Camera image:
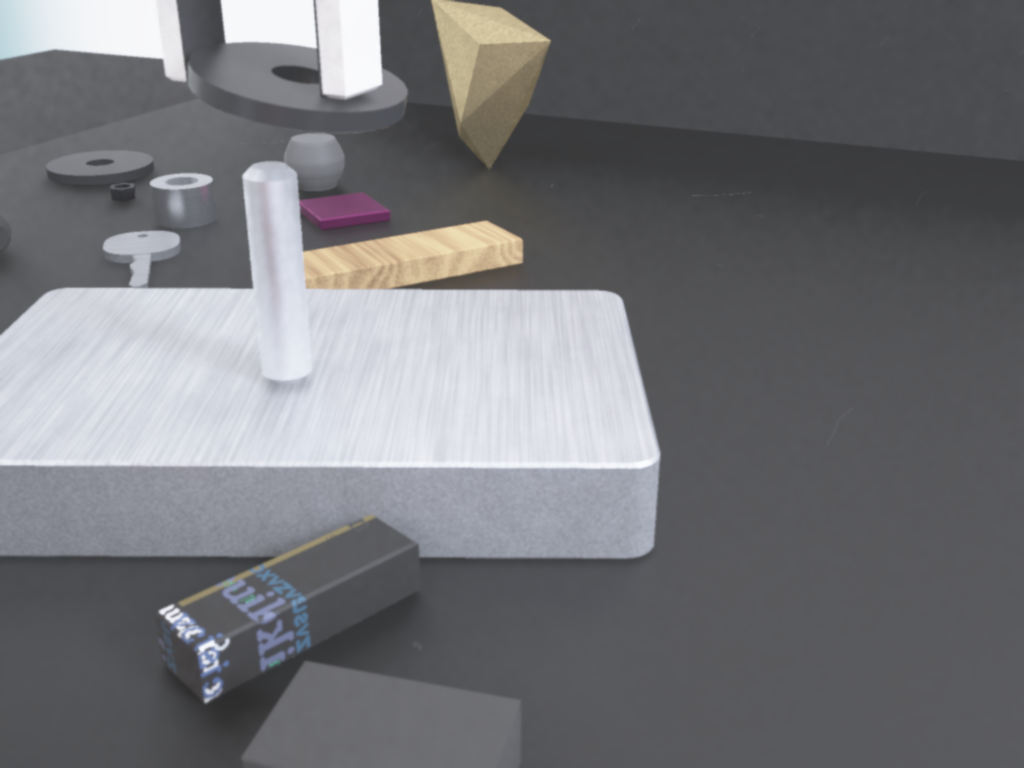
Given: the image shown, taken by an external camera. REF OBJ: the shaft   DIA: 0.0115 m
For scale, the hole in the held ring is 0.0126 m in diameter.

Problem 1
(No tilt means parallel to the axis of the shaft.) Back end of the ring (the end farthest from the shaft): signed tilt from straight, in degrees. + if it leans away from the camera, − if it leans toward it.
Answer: -7°

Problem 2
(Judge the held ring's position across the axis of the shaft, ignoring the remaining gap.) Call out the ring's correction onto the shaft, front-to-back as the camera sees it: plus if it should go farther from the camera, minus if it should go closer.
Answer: -10 mm

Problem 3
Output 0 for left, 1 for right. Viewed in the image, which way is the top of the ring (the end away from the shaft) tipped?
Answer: 1

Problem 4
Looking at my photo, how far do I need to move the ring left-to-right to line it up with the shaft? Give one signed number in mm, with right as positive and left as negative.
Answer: -8 mm

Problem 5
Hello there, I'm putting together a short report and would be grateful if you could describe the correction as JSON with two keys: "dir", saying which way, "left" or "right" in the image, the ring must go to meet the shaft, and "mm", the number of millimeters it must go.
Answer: {"dir": "left", "mm": 8}
